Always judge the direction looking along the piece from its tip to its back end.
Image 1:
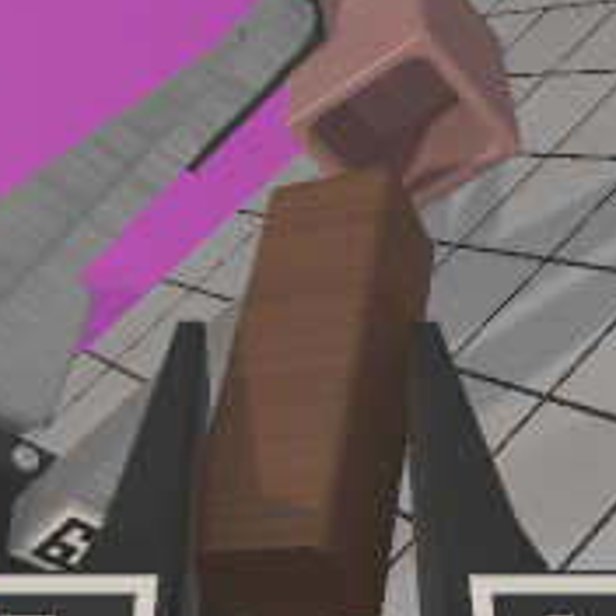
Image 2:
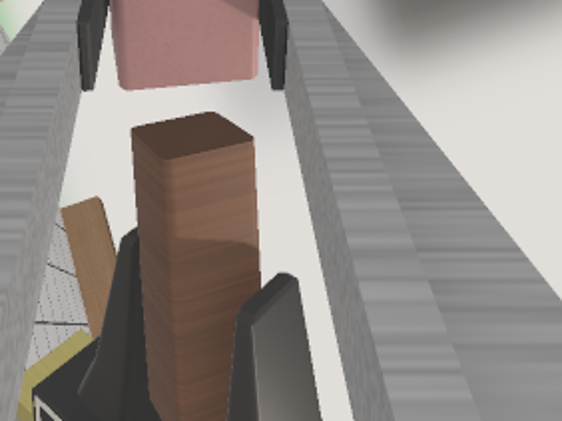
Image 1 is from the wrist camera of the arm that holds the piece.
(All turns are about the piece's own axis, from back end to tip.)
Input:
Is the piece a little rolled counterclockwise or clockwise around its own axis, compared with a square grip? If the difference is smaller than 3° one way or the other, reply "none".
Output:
Clockwise
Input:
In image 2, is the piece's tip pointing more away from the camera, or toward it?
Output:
Toward
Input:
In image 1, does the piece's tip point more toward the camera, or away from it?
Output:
Away
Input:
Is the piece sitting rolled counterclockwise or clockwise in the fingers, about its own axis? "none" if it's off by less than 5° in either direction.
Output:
Clockwise
